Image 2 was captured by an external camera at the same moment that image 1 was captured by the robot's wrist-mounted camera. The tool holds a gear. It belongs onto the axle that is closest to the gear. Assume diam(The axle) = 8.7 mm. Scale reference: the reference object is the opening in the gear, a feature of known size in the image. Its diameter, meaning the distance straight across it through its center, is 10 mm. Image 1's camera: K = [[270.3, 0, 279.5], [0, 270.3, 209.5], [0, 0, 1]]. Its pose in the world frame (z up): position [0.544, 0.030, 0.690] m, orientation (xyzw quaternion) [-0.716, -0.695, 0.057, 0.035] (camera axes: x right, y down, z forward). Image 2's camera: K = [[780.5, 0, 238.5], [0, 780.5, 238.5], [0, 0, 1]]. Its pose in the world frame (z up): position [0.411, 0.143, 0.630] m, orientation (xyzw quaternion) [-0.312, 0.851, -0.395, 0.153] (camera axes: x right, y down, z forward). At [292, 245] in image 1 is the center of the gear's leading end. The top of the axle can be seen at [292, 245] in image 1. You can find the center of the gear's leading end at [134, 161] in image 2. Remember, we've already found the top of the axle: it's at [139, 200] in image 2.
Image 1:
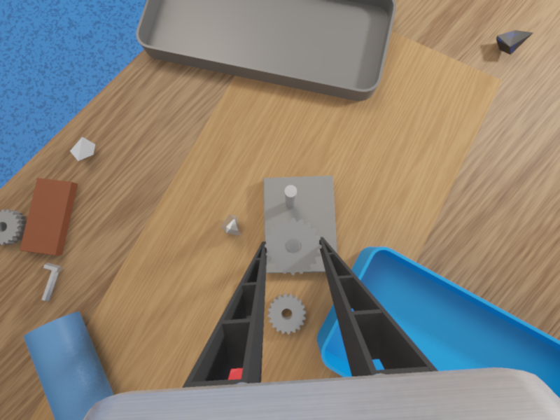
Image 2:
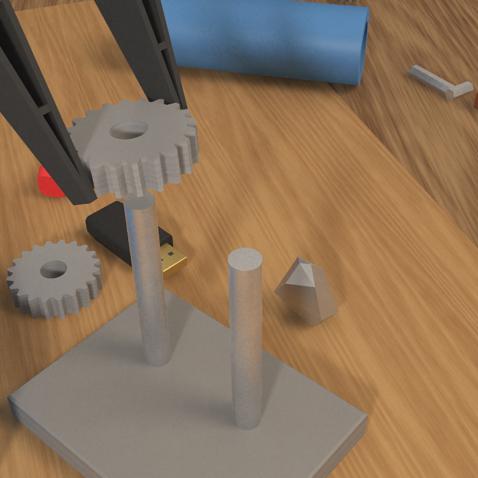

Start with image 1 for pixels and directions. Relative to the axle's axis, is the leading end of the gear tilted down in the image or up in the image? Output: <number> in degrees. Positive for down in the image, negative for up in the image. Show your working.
Leading end at [292, 245]
10 mm back along its center line: [293, 246]
If it were straight, that would be at [293, 245]
The difference has a component of 1.2 px down in the image
At about 1.67 px/mm, that's 1.2 / 1.67 = 0.7 mm
Its rear end leans asin(0.7 / 10) = 4° that way, so its leading end points up in the image
=> -4
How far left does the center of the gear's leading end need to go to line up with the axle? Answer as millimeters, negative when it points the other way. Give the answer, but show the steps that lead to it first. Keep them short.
Leading end at [292, 245], axle at [292, 245]
Gap along the axis ≈ 12.8 mm
Pushed straight on, it lands at [292, 245]
Its miss has a component of 0.0 px left
Scale that way ≈ 1.46 px/mm
Offset = 0.0 / 1.46 = 0.0 mm
=> 0.0
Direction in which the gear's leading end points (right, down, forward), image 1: [0.03, 0.06, 1.00]
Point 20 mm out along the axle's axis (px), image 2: [131, 137]
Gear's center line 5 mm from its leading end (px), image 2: [131, 144]
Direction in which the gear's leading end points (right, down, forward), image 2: [0.07, 0.79, 0.61]
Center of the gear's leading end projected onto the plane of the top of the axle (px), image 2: [139, 200]
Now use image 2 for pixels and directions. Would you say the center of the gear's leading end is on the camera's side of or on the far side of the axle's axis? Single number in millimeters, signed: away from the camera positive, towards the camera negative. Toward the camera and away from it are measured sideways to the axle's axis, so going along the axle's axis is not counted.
0.0
